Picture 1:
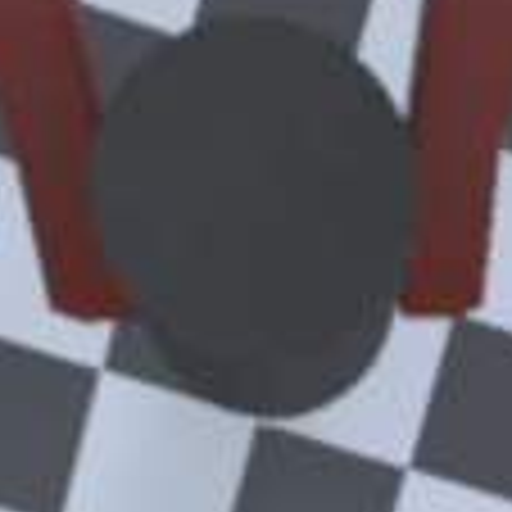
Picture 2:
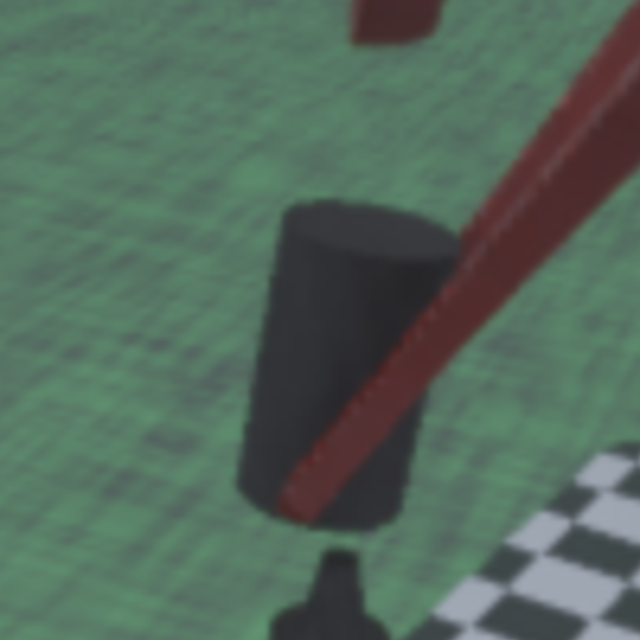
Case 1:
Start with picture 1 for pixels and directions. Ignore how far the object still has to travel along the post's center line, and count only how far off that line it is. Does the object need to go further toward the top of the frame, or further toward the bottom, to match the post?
Further toward the top

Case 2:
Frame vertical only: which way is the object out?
Toward the bottom

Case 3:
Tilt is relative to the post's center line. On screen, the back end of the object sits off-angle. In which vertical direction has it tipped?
Up

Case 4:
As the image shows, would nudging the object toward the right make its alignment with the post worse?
No

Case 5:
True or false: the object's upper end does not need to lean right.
false
